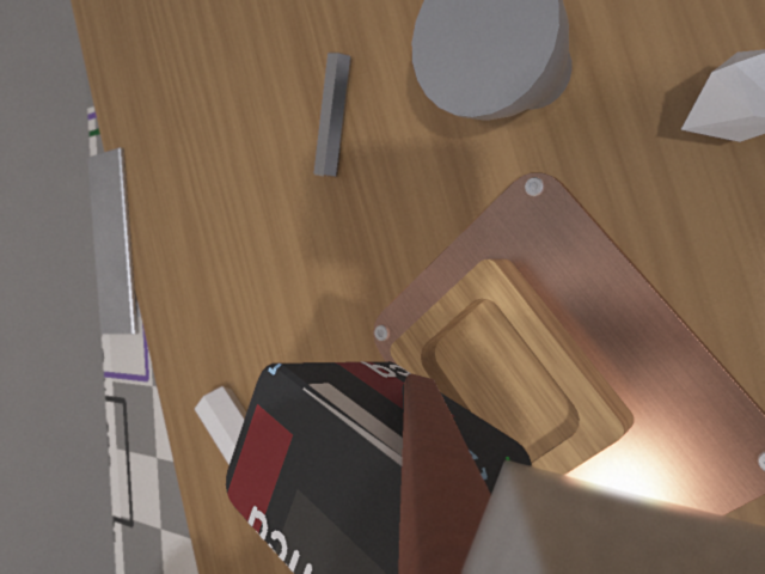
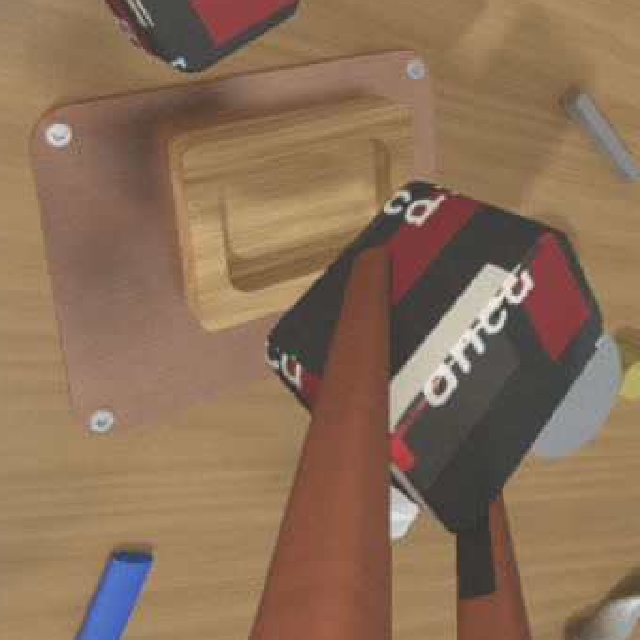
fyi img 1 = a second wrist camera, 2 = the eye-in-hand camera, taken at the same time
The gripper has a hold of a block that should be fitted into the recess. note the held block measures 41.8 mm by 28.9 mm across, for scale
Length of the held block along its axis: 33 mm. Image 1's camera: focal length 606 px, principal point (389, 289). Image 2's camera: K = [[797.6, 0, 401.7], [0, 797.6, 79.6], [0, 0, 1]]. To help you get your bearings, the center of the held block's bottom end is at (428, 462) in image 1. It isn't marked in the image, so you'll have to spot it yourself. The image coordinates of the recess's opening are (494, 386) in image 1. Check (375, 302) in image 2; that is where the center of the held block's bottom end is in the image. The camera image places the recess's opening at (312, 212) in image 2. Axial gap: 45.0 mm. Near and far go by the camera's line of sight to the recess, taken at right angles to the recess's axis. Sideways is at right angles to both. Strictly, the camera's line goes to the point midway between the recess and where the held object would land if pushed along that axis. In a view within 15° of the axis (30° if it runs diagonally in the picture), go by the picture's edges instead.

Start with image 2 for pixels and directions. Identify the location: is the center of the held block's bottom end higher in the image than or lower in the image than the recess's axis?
Lower
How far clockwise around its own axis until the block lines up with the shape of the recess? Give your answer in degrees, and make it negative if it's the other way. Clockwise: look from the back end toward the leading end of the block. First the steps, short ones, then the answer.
Across its leading end, its midline runs from (297, 392) to (444, 223)
Matched to the recess, that would run from (280, 346) to (454, 265)
So it's rolled about 29° counterclockwise
Answer: 29
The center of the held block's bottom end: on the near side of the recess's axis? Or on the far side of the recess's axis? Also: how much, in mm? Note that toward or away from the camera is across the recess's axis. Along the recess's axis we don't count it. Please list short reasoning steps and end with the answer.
Image 2: leading end at (375, 302), recess at (312, 212)
Image 1: leading end at (428, 462), recess at (494, 386)
Let g be the gap along the axis, d the offset away from image 2's camera, and s the offset downward in image 2
s ≈ 6.4 mm
In image 2 it looks 18.6 mm out along the axis: 0.52 g + 0.85 d - 0.03 s = 18.6
In image 1 it looks 18.6 mm out along the axis: 0.45 g - 0.52 d - 0.73 s = 18.6
Solving: g = 45.3 mm, d = -5.6 mm
Answer: Near side, 5.6 mm
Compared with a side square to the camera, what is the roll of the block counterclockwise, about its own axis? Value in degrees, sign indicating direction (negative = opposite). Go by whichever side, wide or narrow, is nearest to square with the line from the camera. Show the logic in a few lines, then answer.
Across its leading end, its midline runs from (297, 392) to (444, 223)
Square to the camera, that would run from (319, 408) to (427, 204)
So it's rolled about 19° clockwise
Answer: -19
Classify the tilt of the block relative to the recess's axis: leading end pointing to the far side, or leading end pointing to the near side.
Near side
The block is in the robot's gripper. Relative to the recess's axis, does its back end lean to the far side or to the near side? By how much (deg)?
Far side, 7°
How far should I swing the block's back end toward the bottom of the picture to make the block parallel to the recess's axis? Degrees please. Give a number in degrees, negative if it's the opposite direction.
7
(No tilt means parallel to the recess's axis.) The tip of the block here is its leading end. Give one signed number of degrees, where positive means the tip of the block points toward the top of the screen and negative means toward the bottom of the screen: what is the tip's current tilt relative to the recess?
-7
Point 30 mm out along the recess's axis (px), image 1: (439, 411)
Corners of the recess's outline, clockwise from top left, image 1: (413, 354), (485, 289), (589, 424), (502, 483)
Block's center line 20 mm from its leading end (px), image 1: (362, 478)
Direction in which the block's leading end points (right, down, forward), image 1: [0.63, 0.08, 0.77]
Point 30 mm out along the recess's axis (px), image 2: (375, 259)
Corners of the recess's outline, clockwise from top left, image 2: (216, 171), (388, 133), (394, 248), (229, 298)
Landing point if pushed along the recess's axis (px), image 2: (278, 222)
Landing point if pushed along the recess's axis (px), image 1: (513, 412)
